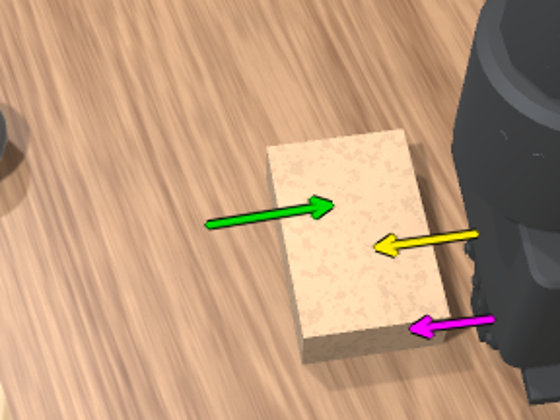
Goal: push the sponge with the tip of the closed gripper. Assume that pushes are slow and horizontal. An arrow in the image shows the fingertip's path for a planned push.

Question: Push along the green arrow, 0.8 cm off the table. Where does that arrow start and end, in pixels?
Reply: From (209, 225) to (329, 205)

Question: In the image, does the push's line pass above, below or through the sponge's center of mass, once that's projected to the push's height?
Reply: Above it

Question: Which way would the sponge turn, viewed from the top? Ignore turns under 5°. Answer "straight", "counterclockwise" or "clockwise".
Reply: clockwise
